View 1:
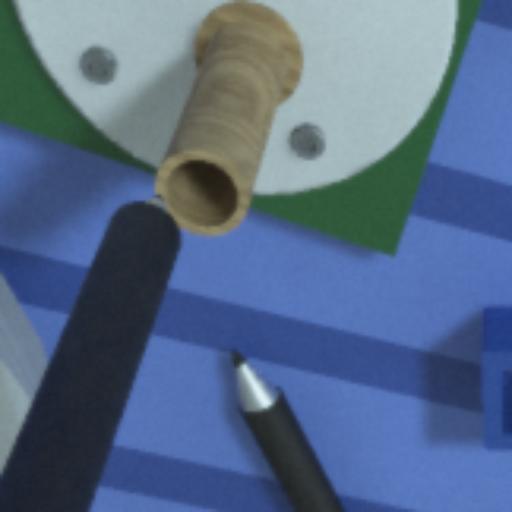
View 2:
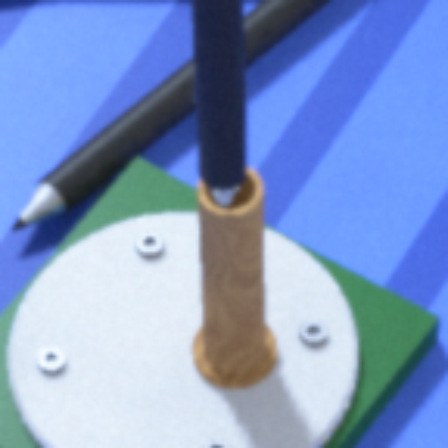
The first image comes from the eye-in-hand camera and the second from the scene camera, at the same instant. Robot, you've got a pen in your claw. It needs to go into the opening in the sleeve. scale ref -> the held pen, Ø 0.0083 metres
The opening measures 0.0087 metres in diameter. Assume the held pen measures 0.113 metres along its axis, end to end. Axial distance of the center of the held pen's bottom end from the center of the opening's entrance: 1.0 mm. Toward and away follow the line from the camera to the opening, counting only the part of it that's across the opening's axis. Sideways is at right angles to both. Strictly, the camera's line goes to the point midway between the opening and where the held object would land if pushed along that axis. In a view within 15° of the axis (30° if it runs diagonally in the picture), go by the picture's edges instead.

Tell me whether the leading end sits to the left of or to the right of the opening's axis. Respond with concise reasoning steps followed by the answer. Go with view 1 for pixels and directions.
Leading end at (159, 197), opening at (202, 194)
Gap along the axis ≈ 1.0 mm
Pushed straight in, it lands at (161, 194)
Its miss has a component of 38.7 px to the left
Scale that way ≈ 8.79 px/mm
Offset = 38.7 / 8.79 = 4.4 mm
=> left

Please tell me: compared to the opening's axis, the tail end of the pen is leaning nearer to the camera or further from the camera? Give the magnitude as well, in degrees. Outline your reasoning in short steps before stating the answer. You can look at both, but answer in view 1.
If it were straight, the pen would be seen about 27° from end-on
It's seen about 27° from end-on
Its tail end leans 27 - 27 = 0°
=> 0°
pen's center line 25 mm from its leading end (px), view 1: (122, 293)
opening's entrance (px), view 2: (230, 188)
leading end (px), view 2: (224, 208)
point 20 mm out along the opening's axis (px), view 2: (228, 114)
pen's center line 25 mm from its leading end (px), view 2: (221, 114)
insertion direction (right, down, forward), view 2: [0.01, 0.62, 0.78]
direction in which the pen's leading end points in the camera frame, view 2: [0.01, 0.62, 0.78]
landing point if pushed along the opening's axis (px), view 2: (224, 211)
